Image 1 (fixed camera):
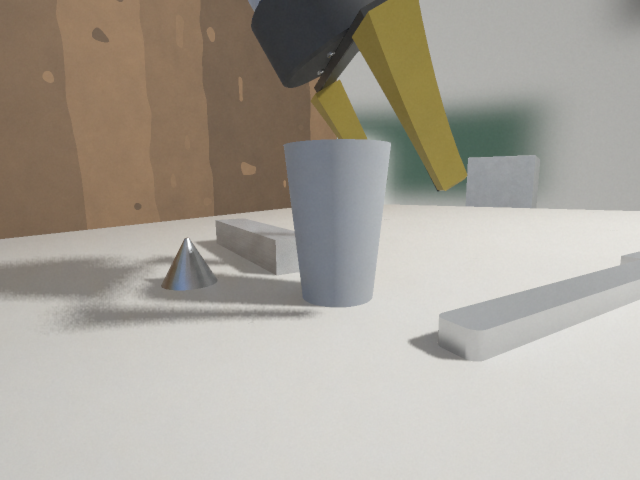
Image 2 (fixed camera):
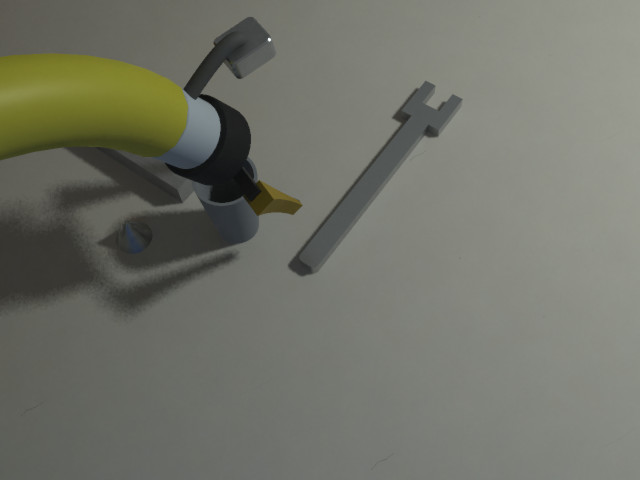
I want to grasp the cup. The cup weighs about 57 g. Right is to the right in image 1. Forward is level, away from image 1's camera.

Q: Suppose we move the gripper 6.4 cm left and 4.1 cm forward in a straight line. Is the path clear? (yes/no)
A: no
